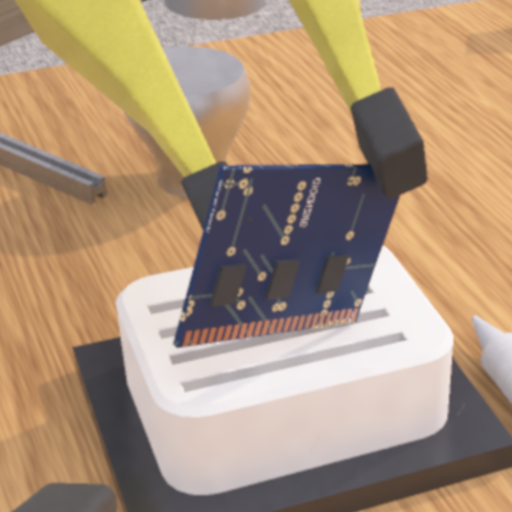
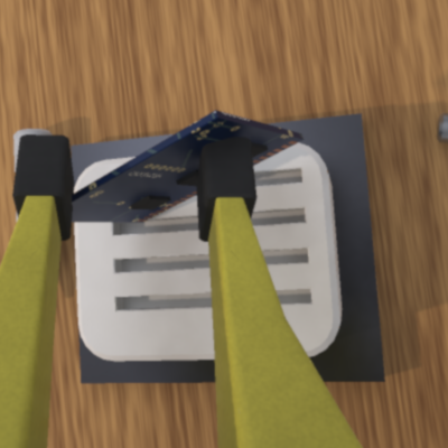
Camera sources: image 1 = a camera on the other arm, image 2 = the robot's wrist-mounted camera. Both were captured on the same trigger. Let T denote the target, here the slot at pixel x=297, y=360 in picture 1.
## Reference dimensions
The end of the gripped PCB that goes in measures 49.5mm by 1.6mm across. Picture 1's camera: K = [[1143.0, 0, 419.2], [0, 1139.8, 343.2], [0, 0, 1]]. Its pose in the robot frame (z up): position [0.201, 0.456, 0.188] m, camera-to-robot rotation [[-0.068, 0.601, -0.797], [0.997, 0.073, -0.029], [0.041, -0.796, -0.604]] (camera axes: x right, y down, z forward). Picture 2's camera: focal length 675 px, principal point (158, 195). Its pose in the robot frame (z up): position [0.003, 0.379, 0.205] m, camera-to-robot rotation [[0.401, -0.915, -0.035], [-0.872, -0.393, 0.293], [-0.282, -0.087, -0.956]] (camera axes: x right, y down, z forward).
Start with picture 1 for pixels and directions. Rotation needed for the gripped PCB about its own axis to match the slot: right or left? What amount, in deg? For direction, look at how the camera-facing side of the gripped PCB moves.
18° left
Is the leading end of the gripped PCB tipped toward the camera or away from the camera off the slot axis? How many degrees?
7° toward
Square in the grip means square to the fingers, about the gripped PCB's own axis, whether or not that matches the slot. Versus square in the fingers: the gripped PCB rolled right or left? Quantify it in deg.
23° right
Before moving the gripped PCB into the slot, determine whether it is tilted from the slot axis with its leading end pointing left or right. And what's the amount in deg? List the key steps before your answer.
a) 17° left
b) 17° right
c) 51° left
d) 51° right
Leading end at (270, 332)
30 mm back along its center line: (309, 209)
If it were straight, that would be at (265, 212)
The difference has a component of 44.5 px right
At about 5.0 px/mm, that's 44.5 / 5.0 = 8.9 mm
Its rear end leans asin(8.9 / 30) = 17° that way, so its leading end points left
Answer: a
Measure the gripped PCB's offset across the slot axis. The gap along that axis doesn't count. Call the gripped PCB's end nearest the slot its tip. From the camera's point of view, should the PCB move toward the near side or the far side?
Toward the far side.
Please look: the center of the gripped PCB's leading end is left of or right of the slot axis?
left
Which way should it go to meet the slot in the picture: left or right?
Right
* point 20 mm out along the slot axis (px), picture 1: (294, 285)
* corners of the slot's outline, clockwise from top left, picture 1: (180, 381), (400, 330), (407, 339), (184, 391)
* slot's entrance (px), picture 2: (202, 183)
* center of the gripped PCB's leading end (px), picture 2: (216, 181)
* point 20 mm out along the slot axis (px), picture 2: (183, 175)
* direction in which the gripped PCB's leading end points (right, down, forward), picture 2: [0.57, 0.03, 0.82]
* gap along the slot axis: 8.5 mm
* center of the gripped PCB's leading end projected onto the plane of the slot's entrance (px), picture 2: (223, 184)
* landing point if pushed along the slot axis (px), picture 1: (272, 363)
